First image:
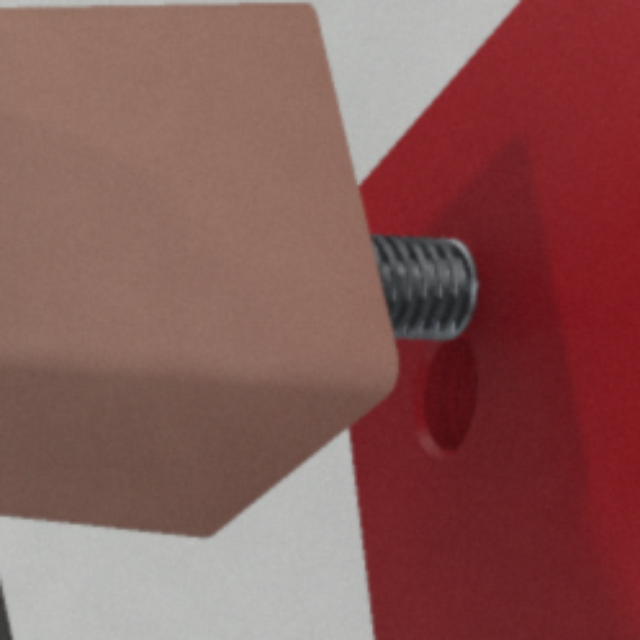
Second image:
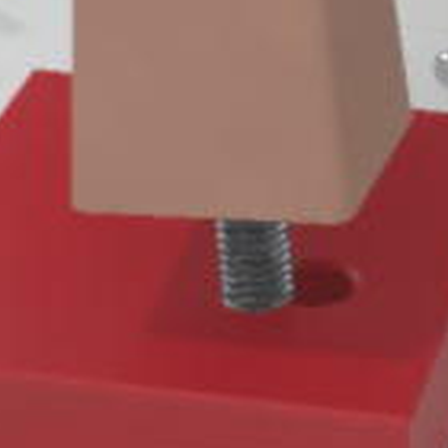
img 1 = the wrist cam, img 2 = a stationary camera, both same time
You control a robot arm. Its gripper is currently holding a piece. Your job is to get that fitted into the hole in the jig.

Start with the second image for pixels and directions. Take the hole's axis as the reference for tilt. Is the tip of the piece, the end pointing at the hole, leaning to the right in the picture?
Yes
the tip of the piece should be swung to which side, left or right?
left
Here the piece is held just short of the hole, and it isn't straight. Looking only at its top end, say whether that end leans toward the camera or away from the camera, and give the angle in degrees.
Away from the camera, 6.8°
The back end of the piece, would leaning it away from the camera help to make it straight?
No
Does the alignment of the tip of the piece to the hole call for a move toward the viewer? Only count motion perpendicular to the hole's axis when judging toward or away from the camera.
No
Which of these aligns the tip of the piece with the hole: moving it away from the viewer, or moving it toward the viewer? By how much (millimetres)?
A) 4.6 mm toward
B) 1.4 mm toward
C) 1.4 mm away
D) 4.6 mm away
D
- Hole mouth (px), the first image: (444, 392)
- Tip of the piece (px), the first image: (451, 289)
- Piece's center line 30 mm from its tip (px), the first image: (86, 272)
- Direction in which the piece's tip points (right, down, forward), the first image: [0.96, 0.04, 0.28]
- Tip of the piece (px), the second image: (258, 298)
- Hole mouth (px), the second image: (315, 282)
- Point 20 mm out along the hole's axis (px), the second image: (312, 126)
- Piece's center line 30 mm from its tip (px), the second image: (239, 45)
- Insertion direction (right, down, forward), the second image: [-0.03, 0.89, 0.45]
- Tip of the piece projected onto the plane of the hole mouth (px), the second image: (258, 306)
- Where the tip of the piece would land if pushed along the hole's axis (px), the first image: (463, 291)
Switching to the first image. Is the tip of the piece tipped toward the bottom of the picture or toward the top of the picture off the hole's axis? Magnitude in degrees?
Up, 3.2°
